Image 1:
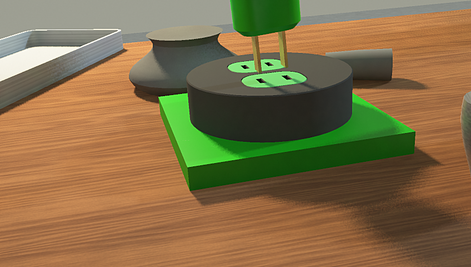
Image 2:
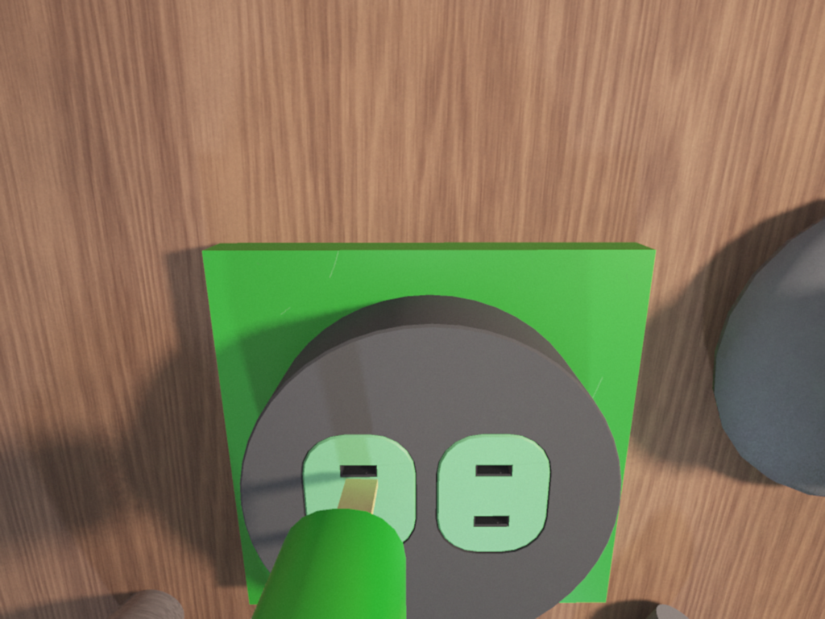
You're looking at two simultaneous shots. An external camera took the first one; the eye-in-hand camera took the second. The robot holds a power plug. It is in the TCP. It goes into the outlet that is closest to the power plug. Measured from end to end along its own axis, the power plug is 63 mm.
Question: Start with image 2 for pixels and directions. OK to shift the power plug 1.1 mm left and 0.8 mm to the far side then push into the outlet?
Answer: No. Tilt the power plug's rear end 2° right and 4° to the far side, pivoting on its tip. Then make that move, and push it straight in.
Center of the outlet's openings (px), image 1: (274, 79)
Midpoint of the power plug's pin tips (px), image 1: (271, 69)
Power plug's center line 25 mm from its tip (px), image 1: (266, 15)
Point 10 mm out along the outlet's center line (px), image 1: (273, 57)
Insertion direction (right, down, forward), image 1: [0.06, 0.93, 0.36]
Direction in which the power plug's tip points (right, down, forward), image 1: [0.12, 0.91, 0.40]
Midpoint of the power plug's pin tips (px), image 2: (362, 509)
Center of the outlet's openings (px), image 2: (359, 497)
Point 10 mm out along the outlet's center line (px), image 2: (353, 531)
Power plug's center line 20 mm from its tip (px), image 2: (346, 586)
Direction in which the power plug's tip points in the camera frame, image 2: [0.02, -0.22, 0.97]
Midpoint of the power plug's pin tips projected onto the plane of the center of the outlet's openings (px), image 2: (365, 494)
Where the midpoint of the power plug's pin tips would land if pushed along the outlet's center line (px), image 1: (271, 78)
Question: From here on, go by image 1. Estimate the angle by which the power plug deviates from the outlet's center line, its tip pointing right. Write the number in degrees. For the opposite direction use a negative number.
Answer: +4
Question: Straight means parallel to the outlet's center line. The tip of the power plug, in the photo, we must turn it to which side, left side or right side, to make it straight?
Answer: left
